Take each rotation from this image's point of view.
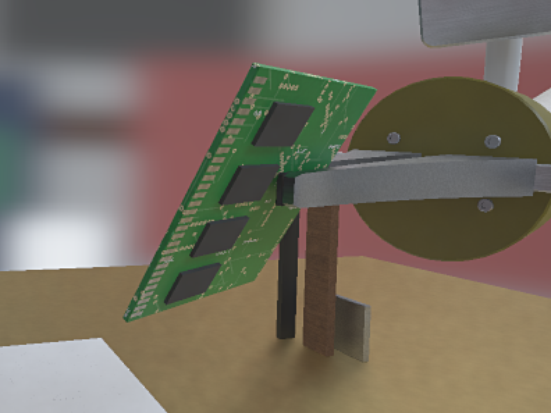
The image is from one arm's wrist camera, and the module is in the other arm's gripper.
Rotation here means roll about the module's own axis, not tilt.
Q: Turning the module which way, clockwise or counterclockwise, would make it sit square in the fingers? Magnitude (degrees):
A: Counterclockwise, 29°
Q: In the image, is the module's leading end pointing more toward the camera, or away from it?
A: Toward
